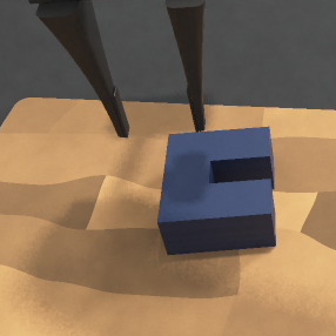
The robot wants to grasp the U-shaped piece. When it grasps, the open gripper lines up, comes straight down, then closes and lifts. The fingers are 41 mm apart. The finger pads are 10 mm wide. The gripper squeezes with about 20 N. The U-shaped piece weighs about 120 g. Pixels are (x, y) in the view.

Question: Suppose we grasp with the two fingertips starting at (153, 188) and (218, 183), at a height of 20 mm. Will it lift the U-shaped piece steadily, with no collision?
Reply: Yes
